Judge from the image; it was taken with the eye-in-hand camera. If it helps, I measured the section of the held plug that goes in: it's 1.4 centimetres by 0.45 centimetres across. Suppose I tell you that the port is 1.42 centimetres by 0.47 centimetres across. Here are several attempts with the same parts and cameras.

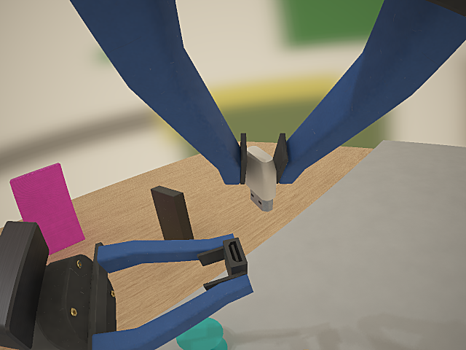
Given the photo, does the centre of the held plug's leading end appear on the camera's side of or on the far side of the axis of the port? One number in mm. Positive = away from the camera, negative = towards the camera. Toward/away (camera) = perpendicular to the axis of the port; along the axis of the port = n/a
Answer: 8.0
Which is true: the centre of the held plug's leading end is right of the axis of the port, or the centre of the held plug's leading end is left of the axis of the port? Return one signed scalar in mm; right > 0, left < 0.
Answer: 12.7
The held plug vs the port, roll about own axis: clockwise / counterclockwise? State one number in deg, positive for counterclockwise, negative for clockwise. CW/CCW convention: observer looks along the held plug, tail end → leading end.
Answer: 16
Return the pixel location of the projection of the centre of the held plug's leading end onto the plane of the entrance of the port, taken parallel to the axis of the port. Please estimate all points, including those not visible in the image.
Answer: (258,240)
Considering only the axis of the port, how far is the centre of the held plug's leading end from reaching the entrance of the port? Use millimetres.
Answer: 28.5 mm

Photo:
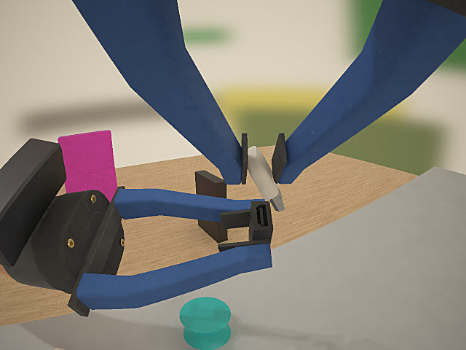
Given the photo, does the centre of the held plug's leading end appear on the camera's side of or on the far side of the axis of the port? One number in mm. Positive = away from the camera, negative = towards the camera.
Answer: 4.8
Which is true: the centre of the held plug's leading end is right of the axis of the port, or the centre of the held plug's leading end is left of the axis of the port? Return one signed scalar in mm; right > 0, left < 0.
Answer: 7.1
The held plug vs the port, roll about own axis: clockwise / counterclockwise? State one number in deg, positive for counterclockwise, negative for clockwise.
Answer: 1
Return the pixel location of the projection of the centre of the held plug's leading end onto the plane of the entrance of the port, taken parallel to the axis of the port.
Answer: (277,210)
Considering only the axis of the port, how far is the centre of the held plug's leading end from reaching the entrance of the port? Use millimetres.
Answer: 4.8 mm

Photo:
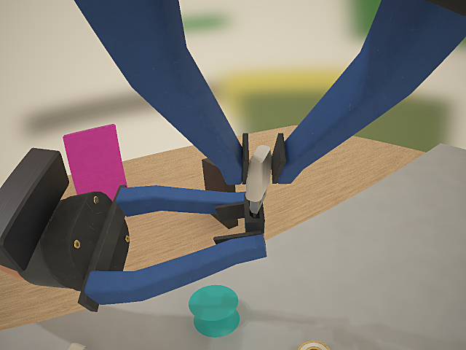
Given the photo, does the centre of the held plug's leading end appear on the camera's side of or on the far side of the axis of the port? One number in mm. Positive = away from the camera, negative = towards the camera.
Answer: 0.6
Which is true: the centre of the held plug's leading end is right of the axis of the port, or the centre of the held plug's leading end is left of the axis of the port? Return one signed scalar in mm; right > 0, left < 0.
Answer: 1.6
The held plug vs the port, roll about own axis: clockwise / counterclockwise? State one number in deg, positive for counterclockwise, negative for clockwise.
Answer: -23
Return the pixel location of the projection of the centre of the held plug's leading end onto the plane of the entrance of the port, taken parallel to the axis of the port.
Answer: (257,206)
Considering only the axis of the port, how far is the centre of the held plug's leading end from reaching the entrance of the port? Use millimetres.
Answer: 2.1 mm

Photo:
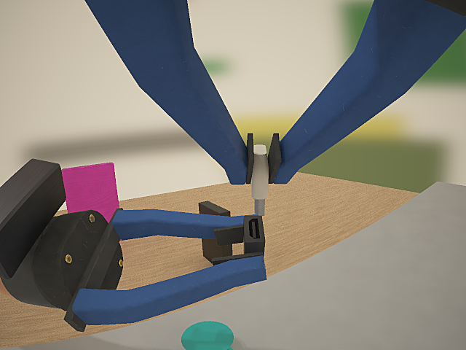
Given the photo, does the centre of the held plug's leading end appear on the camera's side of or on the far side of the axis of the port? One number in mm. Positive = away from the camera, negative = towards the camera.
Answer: 4.2
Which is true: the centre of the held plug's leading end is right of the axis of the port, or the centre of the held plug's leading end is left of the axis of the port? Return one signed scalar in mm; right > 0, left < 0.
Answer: 2.1
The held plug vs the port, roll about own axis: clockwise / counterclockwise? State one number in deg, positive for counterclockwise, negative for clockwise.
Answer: -4
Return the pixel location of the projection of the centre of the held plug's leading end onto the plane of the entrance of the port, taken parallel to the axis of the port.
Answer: (258,222)
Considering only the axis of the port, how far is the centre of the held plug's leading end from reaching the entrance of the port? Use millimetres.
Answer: 9.0 mm

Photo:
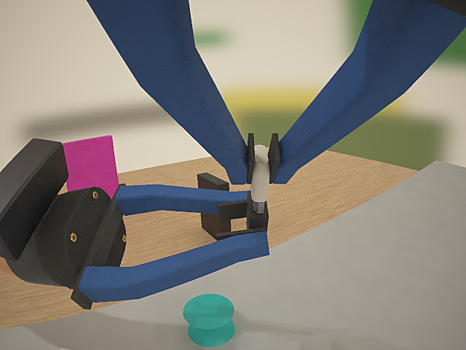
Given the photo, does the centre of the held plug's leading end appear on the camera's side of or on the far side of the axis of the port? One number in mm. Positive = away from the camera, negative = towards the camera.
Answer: 0.0
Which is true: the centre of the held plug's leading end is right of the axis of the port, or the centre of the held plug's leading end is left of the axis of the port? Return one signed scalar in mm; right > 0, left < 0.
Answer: 0.0
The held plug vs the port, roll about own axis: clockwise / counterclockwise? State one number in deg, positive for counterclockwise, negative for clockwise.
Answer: 0
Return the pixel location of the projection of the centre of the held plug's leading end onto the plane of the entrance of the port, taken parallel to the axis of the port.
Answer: (257,203)
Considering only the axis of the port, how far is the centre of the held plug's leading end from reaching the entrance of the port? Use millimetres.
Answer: 0.1 mm

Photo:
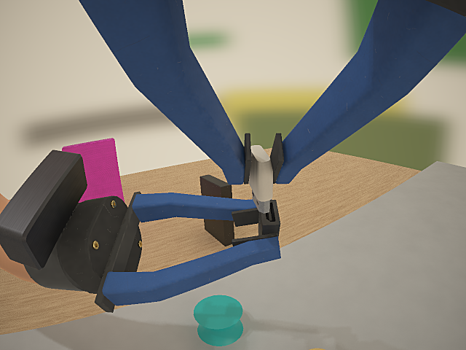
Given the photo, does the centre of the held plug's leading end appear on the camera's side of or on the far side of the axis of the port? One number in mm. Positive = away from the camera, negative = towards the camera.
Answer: -6.4
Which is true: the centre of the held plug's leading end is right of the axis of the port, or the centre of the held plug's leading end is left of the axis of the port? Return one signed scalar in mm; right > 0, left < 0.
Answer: -5.3
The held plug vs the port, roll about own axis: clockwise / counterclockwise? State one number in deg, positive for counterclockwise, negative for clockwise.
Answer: 15
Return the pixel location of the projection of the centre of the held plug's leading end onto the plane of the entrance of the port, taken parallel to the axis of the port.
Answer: (258,219)
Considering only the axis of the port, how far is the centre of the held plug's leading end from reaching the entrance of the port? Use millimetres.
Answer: 11.0 mm

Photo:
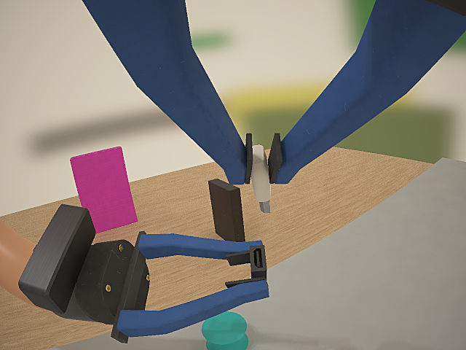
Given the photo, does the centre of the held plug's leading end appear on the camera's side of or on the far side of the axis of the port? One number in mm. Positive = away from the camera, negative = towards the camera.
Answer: 2.9
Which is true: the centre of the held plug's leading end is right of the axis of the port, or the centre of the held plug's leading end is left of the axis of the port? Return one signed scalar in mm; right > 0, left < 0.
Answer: 4.2
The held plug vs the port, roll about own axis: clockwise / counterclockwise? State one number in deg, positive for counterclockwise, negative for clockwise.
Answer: -4
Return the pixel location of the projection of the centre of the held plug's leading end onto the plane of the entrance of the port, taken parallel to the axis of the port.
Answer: (264,253)
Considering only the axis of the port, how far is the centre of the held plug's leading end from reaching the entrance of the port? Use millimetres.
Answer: 41.8 mm

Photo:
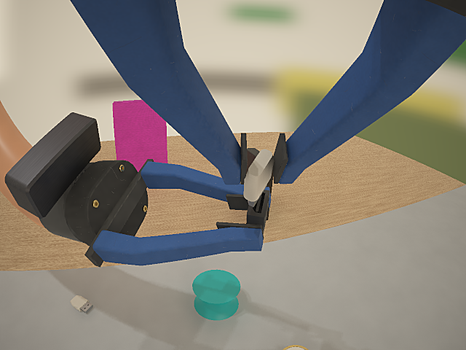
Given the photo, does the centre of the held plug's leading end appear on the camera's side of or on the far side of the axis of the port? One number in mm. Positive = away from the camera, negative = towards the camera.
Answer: 0.3
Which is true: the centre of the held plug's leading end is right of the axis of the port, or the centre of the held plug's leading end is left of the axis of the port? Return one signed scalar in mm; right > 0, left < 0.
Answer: -1.6
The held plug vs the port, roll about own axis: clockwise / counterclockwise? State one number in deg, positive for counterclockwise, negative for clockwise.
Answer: -18
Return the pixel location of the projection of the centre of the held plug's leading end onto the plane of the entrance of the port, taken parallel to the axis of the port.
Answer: (255,201)
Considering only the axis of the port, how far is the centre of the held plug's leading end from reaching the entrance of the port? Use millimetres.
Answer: 5.1 mm
